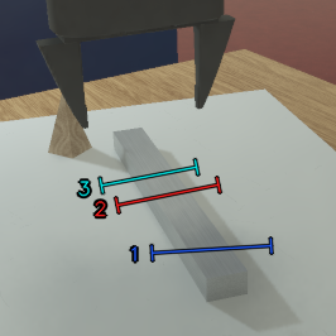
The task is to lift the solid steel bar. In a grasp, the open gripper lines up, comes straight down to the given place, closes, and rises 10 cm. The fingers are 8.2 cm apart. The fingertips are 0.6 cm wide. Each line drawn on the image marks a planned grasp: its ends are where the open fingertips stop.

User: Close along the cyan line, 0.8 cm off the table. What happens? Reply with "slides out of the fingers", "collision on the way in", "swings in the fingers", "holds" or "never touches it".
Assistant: swings in the fingers
